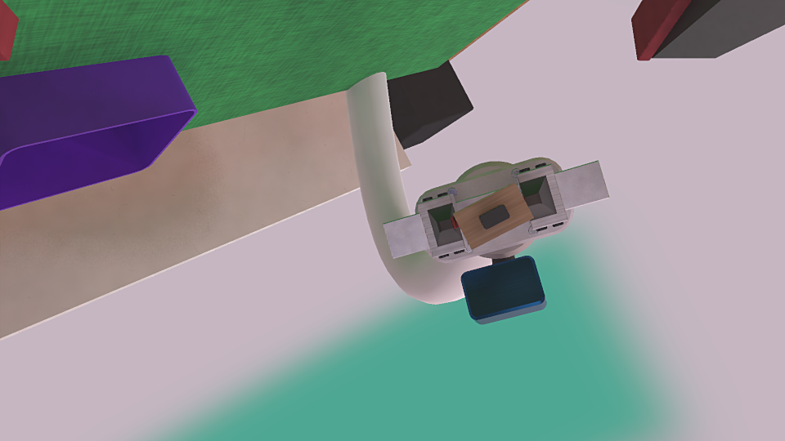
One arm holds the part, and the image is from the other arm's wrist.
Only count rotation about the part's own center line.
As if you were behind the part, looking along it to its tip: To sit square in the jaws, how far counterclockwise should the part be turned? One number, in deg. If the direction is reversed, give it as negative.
11
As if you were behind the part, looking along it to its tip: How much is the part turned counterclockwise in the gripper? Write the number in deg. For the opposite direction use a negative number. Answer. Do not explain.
-11
